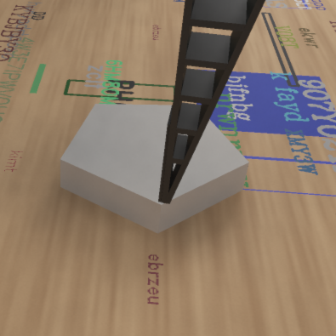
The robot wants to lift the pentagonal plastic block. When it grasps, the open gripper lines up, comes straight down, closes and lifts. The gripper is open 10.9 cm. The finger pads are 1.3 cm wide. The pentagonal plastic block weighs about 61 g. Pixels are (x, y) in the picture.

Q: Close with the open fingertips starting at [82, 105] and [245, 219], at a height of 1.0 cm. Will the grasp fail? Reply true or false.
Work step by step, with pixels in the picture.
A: Way in: clear.
The fingers overlap it by 0.5 cm from their tips.
Width at the pads: 7.7 cm
Once gripped, the pads press on it head-on.
Weight: about 61 g
Center of mass: [150, 157], 0.4 cm horizontally from the middle of where it's gripped
The pads can hold that.
Answer: false
